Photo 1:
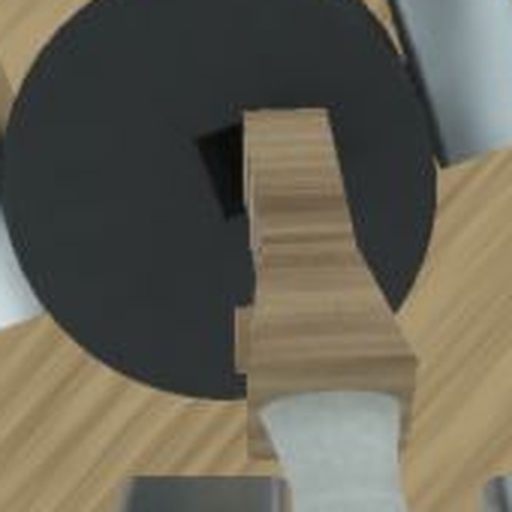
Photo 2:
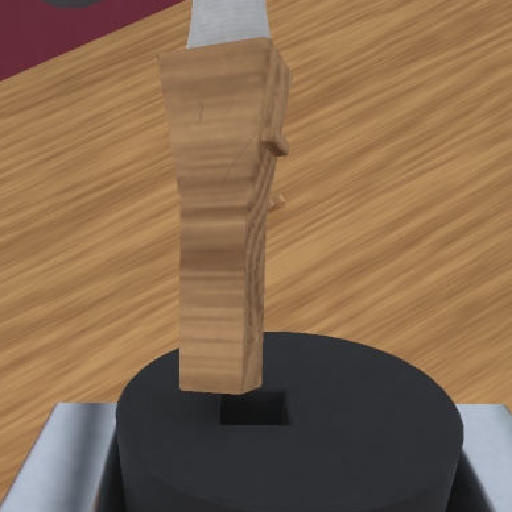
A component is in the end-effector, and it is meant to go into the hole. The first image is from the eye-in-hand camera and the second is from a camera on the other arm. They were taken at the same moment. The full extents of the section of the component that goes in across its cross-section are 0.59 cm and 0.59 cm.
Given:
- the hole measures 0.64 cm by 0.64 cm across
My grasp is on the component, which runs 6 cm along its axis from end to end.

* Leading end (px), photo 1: (283, 144)

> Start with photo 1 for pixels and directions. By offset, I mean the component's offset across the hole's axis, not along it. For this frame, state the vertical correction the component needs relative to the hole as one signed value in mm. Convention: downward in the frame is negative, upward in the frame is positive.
-2 mm

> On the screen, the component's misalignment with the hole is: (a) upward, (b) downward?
(a) upward
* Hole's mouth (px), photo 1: (250, 166)
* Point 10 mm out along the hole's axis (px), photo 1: (245, 199)
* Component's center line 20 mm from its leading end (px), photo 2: (225, 161)
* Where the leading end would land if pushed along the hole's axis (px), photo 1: (283, 137)
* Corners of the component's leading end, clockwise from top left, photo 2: (179, 390), (204, 383), (261, 387), (241, 394)
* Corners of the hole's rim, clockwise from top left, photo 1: (195, 140), (276, 109), (305, 192), (226, 220)
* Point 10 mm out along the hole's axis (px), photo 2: (256, 308)
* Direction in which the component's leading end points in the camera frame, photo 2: [-0.02, 0.99, 0.15]
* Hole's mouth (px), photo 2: (253, 405)
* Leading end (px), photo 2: (221, 388)

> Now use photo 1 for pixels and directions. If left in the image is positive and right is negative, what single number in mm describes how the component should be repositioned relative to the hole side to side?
+2 mm

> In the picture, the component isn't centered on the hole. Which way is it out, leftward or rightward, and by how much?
Rightward, 2 mm
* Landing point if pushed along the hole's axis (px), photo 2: (221, 412)

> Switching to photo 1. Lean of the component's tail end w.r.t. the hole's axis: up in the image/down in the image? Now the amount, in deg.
21° down
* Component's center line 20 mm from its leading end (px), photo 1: (315, 323)

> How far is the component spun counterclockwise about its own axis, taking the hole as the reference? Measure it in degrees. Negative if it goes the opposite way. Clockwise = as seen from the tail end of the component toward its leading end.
-20

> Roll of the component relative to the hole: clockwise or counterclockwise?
Clockwise
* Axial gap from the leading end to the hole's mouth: 3 mm
